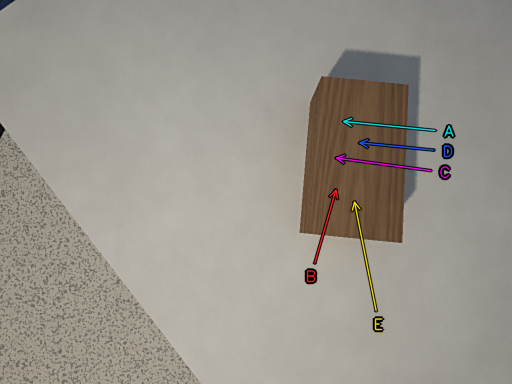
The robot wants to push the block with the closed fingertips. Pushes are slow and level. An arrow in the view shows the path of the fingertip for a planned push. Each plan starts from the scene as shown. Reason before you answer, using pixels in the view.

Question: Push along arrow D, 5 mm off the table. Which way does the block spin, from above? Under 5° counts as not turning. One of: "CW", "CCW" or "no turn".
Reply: Center of mass: (350, 163)
Path: (434, 150) to (359, 142)
Looking along the push, its line passes 21 mm right of the center of mass.
Pushing on the right turns it counterclockwise.
Answer: CCW

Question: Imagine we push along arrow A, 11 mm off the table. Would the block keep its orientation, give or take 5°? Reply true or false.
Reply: Center of mass: (350, 163)
Path: (435, 130) to (343, 121)
Looking along the push, its line passes 35 mm right of the center of mass.
Pushing on the right turns it counterclockwise.
Answer: false
